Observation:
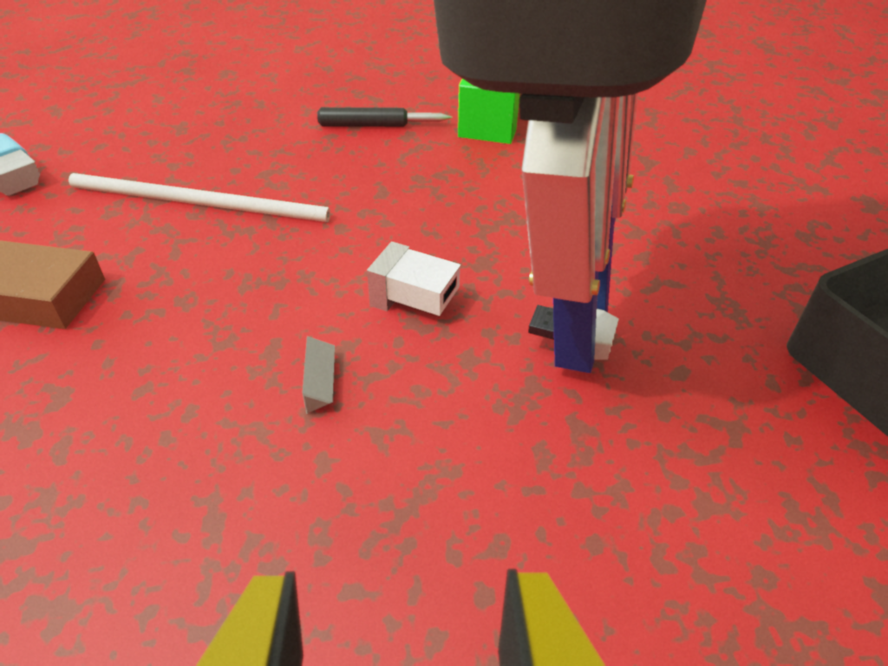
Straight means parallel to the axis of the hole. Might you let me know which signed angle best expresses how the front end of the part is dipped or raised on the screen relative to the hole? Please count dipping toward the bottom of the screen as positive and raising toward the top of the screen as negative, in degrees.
+3°
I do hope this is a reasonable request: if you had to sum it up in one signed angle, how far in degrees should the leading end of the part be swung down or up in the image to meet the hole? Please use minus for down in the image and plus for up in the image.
+3°
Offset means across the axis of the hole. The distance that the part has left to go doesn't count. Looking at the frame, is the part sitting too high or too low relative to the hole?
Too low
